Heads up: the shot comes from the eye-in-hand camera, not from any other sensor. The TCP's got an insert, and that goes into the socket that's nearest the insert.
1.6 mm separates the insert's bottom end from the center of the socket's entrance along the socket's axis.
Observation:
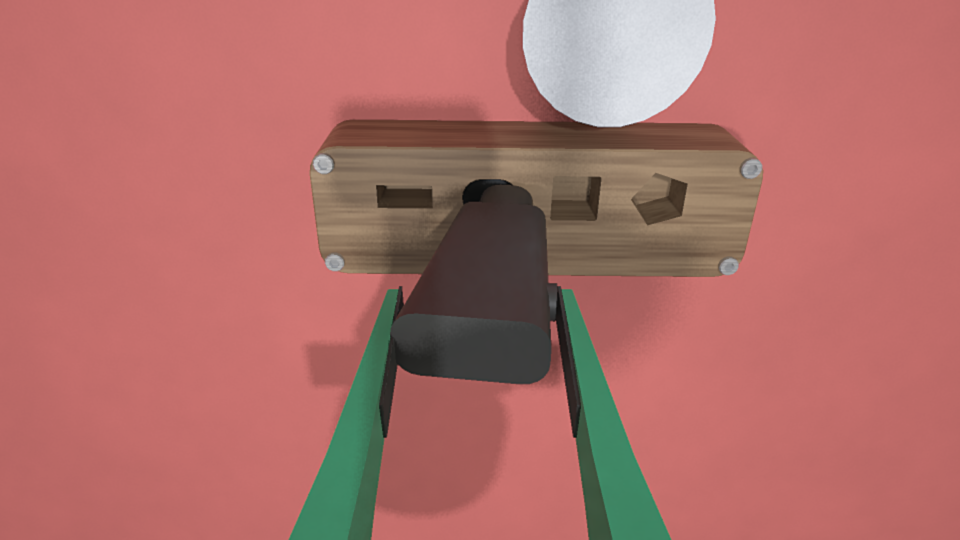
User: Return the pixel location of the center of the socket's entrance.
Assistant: (490, 197)
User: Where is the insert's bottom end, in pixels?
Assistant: (507, 200)
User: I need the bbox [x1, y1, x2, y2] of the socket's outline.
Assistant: [462, 178, 517, 216]
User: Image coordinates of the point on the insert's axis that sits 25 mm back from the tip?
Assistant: (499, 232)
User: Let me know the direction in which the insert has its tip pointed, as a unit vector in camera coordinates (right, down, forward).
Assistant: [0.14, -0.49, 0.86]
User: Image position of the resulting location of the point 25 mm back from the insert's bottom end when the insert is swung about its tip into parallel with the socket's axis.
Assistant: (510, 232)
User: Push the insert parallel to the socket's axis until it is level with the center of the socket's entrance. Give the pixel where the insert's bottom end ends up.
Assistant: (507, 198)
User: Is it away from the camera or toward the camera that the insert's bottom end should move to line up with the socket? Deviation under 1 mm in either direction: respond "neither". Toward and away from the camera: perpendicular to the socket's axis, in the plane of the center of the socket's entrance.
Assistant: neither
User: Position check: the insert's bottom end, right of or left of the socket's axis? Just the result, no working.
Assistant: right
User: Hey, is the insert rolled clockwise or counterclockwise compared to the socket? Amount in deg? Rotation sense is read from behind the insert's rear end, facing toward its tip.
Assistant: 1° counterclockwise
